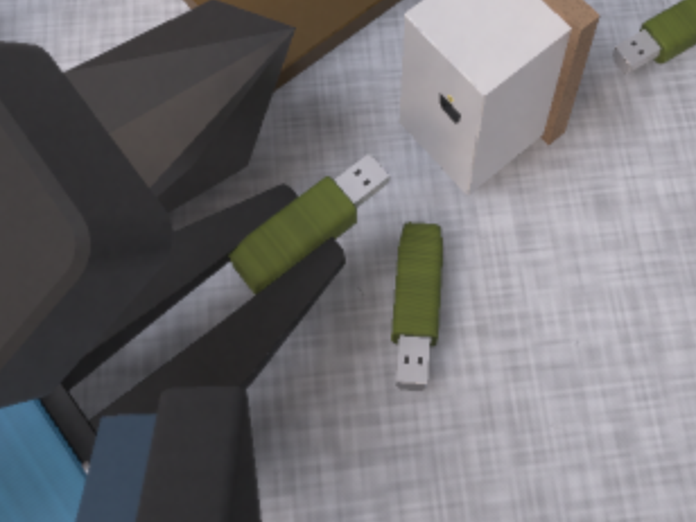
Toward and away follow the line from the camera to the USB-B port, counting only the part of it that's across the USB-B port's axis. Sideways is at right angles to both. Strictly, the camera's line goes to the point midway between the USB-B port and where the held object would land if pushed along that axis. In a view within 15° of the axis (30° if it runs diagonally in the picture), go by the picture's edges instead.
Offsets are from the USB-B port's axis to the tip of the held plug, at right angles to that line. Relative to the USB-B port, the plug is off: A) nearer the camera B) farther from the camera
A
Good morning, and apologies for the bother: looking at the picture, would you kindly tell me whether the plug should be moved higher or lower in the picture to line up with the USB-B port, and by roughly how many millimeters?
Higher, by 1 mm
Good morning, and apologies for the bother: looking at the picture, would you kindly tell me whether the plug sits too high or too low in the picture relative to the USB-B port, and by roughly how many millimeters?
Too low, by 1 mm
